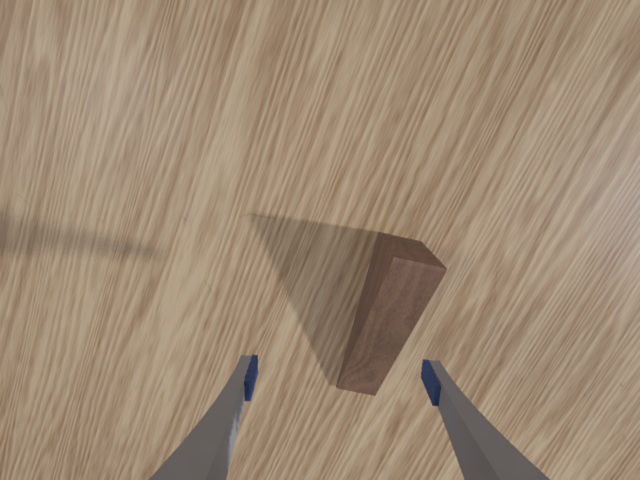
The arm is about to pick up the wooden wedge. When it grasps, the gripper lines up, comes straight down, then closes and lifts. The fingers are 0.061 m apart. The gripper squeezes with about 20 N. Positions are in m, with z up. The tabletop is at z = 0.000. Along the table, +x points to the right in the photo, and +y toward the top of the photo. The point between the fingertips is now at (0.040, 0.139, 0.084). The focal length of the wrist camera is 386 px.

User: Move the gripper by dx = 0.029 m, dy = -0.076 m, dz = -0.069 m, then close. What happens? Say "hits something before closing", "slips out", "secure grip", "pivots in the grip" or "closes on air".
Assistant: closes on air
